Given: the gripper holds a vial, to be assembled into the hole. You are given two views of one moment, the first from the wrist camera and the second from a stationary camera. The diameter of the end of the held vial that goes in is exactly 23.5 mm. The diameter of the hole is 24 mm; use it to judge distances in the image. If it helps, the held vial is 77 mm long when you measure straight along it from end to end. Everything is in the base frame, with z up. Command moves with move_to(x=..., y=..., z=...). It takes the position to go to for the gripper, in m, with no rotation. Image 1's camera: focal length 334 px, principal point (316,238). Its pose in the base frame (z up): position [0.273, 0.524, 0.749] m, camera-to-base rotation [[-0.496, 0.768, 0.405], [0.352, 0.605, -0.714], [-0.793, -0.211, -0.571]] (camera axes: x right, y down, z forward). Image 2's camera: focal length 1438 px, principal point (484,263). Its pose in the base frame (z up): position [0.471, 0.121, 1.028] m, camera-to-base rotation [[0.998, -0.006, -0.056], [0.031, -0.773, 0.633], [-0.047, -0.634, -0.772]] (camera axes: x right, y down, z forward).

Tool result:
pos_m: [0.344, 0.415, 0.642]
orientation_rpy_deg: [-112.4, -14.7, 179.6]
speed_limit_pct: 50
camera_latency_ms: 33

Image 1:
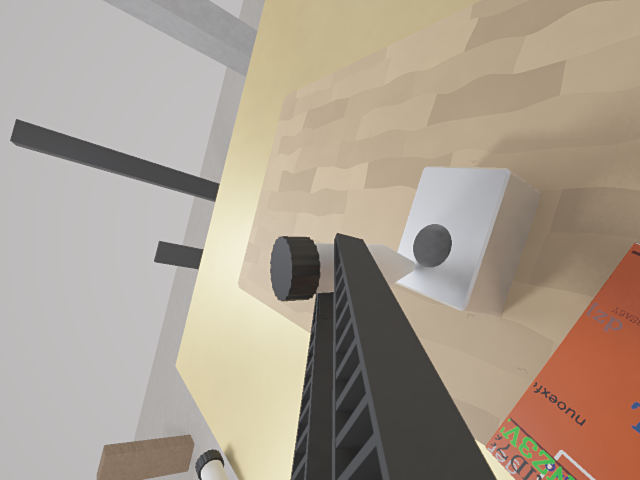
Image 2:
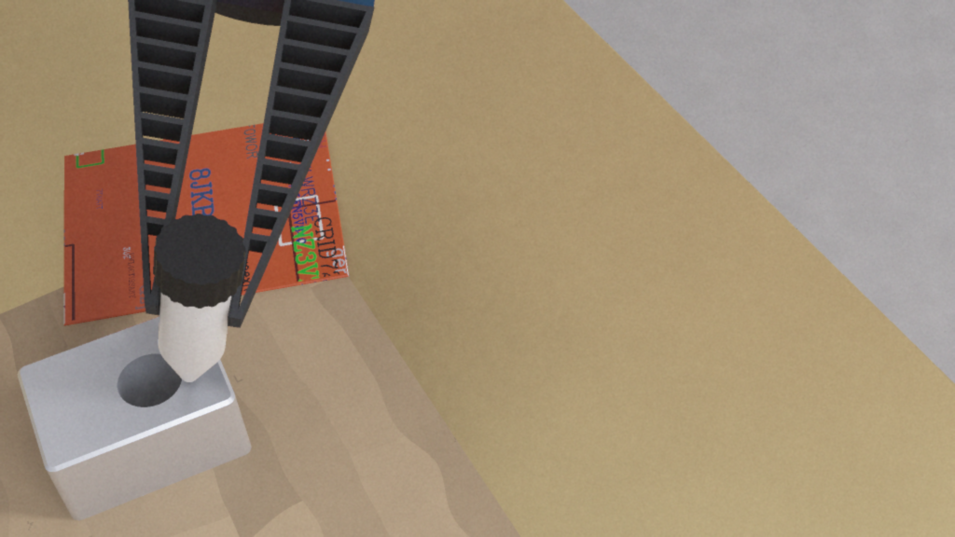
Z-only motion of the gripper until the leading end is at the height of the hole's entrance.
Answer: move_to(x=0.344, y=0.415, z=0.640)
